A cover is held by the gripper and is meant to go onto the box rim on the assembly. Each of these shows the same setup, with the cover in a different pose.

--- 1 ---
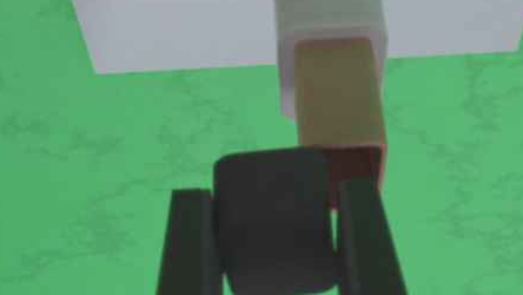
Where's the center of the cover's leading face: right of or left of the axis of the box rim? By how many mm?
12 mm left
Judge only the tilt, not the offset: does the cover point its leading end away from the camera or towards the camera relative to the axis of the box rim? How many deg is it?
0°

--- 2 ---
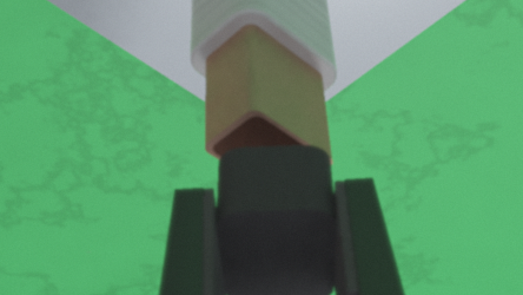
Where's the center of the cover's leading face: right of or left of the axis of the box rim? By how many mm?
1 mm right
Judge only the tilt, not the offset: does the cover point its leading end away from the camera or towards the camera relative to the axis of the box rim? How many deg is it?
1° away
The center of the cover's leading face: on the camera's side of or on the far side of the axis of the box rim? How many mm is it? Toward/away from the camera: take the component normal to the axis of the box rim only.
2 mm to the camera's side

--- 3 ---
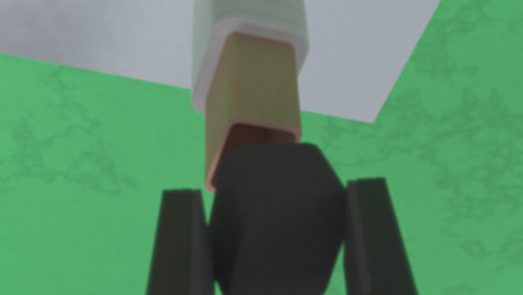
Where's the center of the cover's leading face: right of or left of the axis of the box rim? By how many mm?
1 mm right
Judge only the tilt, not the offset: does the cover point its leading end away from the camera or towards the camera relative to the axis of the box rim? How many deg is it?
8° away
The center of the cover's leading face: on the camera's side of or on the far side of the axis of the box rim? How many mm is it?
5 mm to the camera's side

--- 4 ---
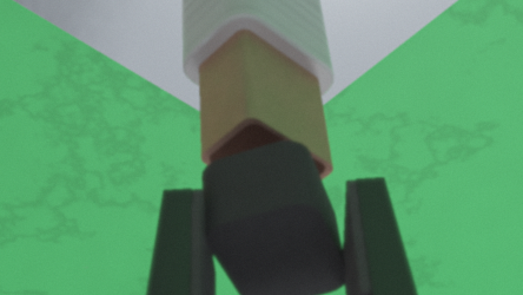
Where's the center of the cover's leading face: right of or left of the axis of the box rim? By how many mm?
0 mm
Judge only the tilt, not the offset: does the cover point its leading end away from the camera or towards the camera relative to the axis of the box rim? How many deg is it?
0°
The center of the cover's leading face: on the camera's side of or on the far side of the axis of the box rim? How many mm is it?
0 mm

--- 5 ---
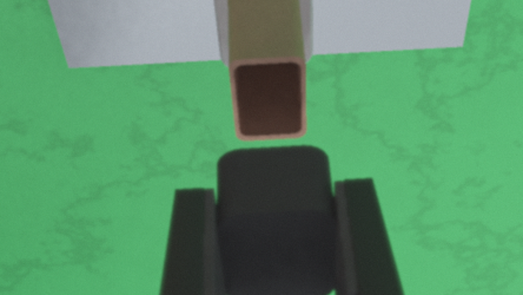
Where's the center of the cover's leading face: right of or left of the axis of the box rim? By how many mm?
0 mm
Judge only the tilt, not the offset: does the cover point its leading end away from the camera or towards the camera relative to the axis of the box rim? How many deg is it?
0°
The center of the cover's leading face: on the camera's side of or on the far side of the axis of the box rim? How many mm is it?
0 mm

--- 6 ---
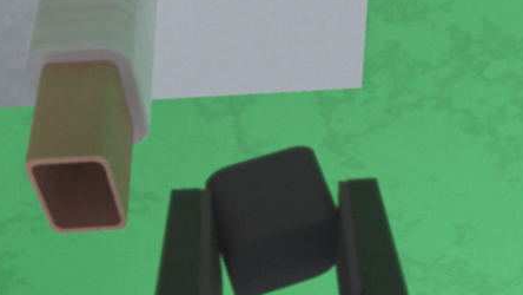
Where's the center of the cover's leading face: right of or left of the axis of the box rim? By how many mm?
32 mm right
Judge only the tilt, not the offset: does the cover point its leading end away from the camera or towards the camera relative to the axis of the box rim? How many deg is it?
10° towards
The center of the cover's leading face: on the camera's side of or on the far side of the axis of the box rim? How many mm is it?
10 mm to the camera's side

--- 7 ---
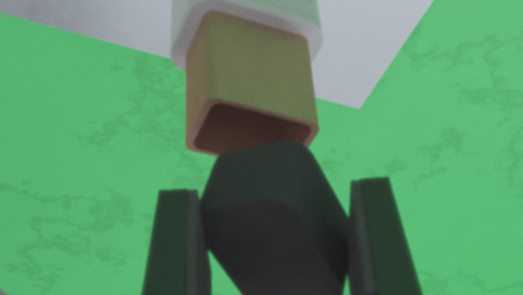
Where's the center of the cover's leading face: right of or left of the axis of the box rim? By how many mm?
5 mm right
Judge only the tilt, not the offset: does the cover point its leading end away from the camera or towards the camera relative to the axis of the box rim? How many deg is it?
5° away
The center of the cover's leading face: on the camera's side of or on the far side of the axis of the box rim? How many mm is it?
4 mm to the far side

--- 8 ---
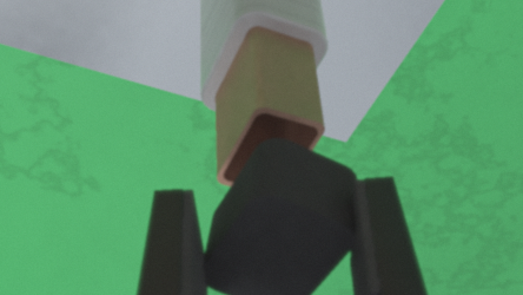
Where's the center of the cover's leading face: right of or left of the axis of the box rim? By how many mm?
2 mm right
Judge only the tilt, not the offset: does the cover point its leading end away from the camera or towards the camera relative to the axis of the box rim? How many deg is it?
5° away
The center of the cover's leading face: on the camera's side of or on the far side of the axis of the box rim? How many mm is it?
3 mm to the camera's side
